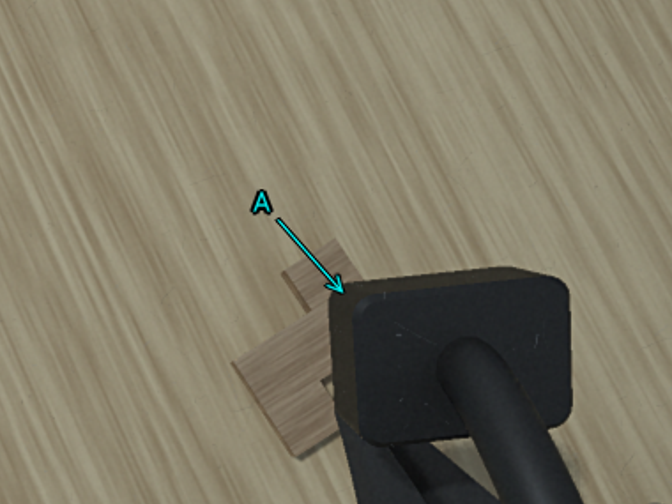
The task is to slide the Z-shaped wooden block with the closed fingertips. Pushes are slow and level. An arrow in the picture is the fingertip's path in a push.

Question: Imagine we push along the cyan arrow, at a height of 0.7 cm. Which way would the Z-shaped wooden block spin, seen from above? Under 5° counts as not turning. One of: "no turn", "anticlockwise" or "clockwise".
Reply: clockwise
